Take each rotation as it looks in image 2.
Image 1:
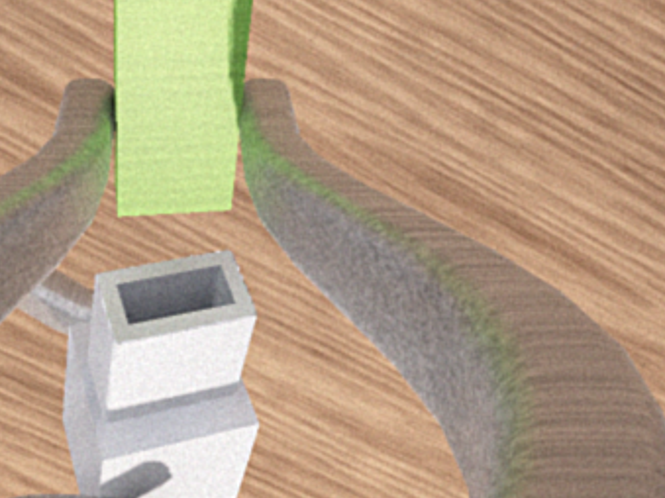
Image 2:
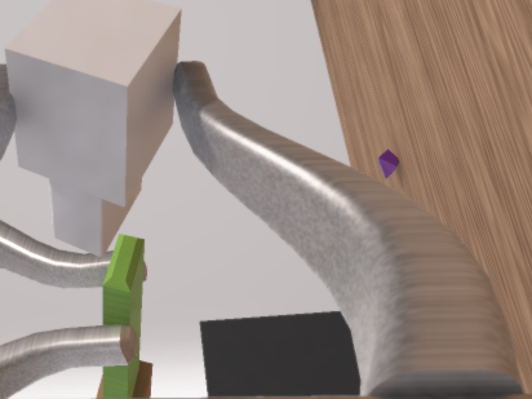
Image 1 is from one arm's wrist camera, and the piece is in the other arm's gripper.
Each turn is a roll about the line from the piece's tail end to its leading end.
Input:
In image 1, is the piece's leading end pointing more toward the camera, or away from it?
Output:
Toward
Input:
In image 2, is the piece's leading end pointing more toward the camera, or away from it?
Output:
Away
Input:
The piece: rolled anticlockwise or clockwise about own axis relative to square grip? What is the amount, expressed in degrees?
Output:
27° clockwise
